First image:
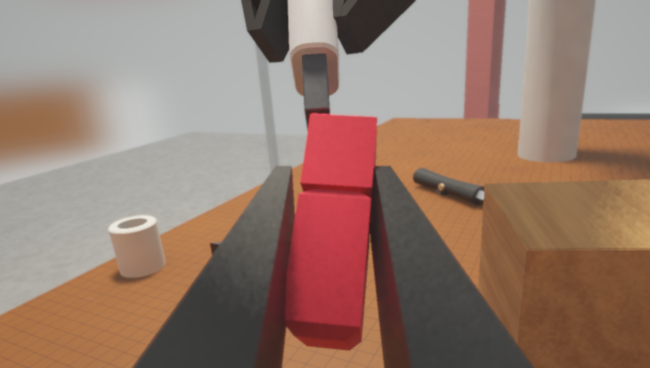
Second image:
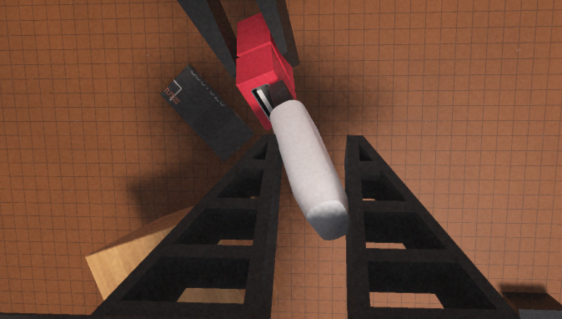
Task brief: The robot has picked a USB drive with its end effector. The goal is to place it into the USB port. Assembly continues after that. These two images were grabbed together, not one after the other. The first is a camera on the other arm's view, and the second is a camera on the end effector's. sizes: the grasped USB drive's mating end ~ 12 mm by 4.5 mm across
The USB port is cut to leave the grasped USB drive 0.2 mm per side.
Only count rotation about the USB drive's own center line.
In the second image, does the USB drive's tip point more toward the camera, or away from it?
away
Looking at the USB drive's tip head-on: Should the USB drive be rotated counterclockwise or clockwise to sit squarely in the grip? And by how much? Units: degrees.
counterclockwise, 24 degrees
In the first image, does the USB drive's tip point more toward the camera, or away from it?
toward
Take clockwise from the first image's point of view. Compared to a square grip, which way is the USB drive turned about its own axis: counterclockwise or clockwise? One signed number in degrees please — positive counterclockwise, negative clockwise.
-24
